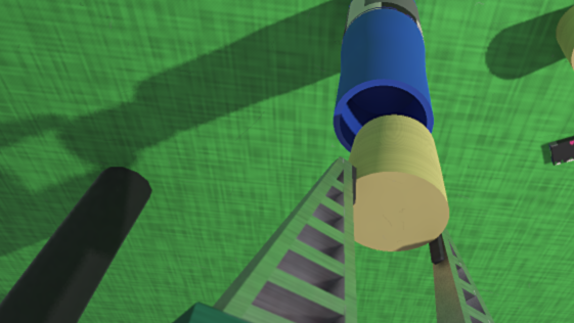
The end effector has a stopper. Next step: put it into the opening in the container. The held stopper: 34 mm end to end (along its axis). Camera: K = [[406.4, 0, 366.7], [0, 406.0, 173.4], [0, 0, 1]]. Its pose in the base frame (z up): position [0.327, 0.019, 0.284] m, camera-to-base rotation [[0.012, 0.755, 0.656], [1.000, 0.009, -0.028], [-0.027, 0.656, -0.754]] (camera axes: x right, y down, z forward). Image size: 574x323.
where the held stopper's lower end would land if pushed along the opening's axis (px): (393, 132)
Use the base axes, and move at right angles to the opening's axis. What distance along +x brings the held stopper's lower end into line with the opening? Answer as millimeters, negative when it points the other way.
-3.7
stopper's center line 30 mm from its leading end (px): (392, 206)
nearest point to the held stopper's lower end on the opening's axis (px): (383, 141)
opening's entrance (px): (383, 124)
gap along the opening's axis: 11.5 mm
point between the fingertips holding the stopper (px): (393, 198)
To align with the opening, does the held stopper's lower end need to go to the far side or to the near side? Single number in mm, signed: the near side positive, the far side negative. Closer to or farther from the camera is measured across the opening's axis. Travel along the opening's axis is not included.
3.9
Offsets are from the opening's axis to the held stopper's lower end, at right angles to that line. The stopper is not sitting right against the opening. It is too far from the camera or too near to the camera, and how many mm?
Too far from the camera, by 3.9 mm.
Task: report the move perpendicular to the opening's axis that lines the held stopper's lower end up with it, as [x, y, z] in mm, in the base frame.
[-3.7, -4.0, 0.0]
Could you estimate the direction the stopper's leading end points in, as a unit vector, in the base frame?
[0.02, 0.04, -1.00]
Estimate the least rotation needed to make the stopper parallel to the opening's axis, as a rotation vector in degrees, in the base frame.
[-2, 1, 0]
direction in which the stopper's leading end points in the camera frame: [0.07, -0.64, 0.76]
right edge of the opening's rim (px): (427, 123)
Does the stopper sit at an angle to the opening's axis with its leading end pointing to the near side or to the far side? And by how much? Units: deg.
far side, 1 degree
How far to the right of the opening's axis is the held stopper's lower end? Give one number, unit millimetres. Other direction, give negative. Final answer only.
3.9
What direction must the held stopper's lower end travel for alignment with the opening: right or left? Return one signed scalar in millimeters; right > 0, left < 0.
-3.9
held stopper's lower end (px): (393, 149)
